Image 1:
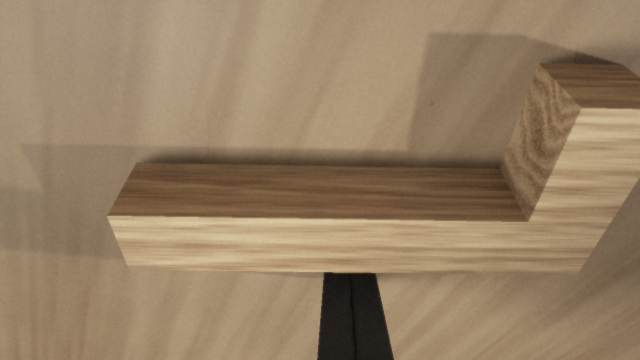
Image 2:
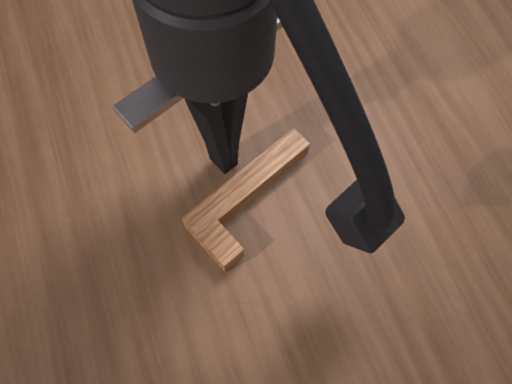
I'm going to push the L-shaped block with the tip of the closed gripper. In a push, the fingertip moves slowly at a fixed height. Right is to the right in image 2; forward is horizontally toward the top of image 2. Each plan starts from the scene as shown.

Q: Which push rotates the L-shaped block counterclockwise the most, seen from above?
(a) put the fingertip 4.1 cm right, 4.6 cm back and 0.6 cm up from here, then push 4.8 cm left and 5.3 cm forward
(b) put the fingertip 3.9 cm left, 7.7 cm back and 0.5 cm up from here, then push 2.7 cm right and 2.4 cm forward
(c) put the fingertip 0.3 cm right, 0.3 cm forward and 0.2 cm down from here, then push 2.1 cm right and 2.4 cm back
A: (a)

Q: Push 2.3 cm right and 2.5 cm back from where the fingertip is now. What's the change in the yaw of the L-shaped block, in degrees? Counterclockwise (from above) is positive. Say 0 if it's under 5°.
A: -15

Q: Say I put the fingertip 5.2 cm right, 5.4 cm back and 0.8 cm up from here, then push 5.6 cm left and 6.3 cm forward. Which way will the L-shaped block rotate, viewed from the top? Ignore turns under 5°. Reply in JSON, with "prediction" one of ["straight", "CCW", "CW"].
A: {"prediction": "CCW"}
